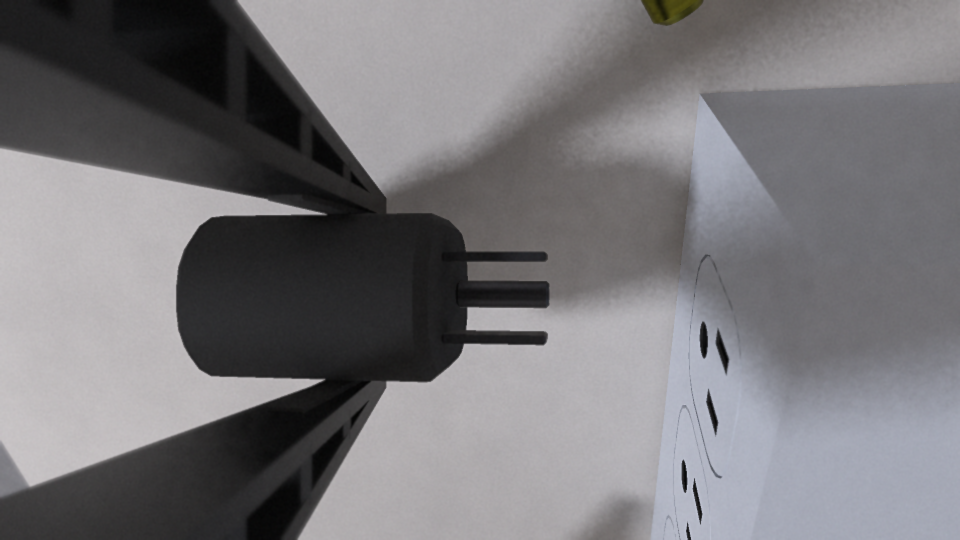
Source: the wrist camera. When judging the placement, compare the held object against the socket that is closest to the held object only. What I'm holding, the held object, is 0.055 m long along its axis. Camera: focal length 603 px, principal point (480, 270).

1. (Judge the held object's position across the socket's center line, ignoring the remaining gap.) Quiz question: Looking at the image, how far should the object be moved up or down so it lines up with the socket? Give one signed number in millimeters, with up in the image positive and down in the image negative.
-10.4 mm

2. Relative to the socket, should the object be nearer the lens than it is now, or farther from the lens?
Farther

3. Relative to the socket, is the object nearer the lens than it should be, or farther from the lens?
Nearer
